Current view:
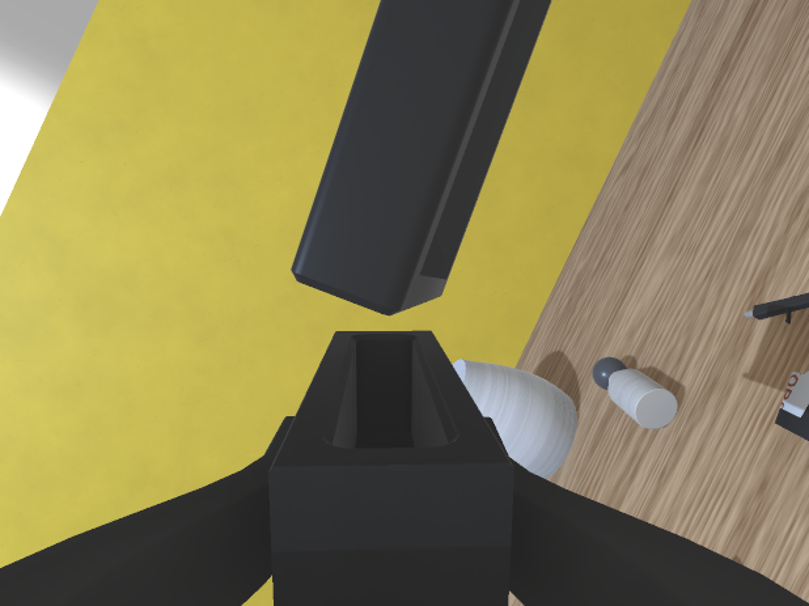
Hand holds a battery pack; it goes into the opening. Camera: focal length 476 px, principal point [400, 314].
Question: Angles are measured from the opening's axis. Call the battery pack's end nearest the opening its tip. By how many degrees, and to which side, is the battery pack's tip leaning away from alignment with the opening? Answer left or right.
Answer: 20 degrees, left
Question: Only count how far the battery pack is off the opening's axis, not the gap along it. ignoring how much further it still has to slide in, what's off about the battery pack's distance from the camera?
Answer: it's too close
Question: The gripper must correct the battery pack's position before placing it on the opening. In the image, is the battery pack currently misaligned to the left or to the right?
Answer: To the right
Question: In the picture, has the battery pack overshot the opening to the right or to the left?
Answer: It has overshot to the right.
